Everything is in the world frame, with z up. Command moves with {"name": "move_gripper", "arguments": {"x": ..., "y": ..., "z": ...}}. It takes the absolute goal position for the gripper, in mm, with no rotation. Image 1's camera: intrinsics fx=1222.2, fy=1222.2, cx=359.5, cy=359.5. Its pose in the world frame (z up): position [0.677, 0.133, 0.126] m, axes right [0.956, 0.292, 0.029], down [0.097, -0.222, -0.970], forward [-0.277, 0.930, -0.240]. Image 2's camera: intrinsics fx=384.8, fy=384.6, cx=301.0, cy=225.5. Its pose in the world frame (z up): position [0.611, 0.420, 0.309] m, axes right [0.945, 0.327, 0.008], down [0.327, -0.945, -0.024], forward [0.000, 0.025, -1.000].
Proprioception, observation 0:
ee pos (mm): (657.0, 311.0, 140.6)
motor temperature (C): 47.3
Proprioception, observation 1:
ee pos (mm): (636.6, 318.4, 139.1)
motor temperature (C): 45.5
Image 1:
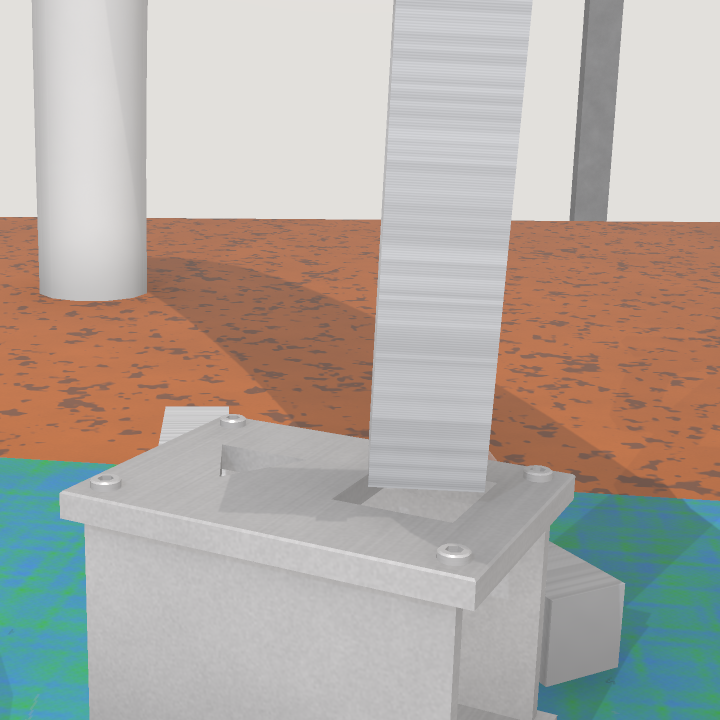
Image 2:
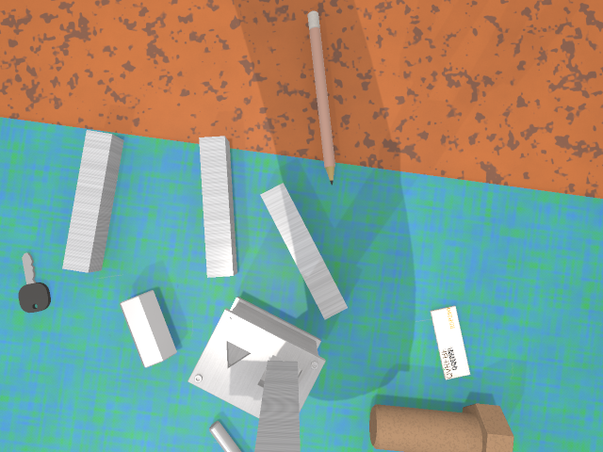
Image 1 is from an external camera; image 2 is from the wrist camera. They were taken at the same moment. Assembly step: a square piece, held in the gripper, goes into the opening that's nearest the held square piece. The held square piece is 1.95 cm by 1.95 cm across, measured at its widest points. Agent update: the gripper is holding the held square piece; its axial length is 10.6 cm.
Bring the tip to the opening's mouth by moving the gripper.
{"name": "move_gripper", "arguments": {"x": 636.2, "y": 315.2, "z": 135.0}}
